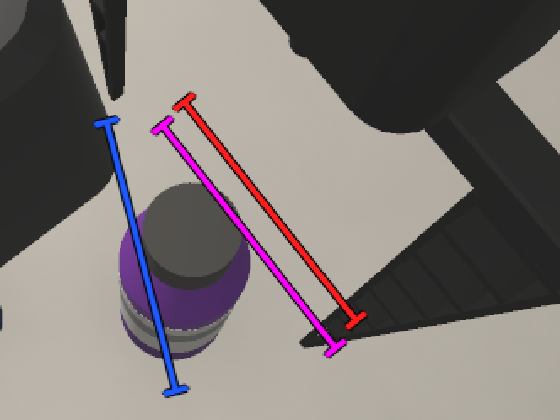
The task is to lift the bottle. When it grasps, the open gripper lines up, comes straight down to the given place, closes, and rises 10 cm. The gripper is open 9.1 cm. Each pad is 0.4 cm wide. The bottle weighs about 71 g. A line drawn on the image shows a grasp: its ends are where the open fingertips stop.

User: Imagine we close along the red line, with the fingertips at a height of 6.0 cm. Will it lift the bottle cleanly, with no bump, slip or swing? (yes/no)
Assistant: no
